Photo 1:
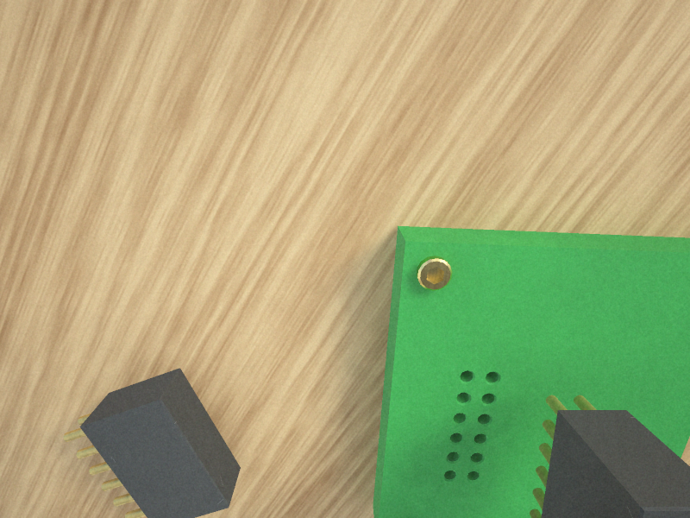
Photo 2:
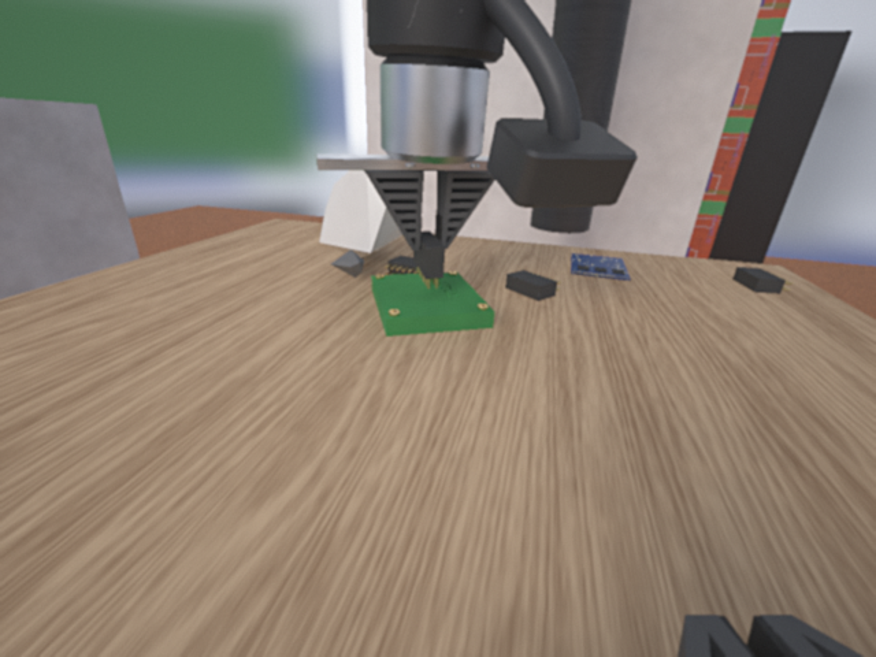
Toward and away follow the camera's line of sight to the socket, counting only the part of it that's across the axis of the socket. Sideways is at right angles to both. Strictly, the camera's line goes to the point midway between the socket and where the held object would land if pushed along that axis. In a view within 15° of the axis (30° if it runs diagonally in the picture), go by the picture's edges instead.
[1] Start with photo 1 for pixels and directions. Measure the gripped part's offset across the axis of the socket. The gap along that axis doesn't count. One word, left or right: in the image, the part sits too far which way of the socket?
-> right
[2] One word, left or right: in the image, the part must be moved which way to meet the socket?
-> left
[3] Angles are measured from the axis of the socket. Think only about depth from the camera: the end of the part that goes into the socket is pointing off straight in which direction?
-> Away from the camera
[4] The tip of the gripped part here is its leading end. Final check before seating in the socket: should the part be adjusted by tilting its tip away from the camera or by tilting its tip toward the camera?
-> It should be adjusted by tilting its tip 4° toward the camera.
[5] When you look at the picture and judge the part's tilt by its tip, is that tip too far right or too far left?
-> The tip is too far left.
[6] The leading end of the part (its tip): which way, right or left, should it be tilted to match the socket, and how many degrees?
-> Right, 3°
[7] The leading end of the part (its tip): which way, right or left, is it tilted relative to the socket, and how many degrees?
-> Left, 3°
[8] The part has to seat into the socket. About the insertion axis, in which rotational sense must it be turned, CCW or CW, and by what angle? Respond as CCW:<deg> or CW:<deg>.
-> CW:2
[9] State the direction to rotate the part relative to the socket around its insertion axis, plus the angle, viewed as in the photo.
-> clockwise, 2°
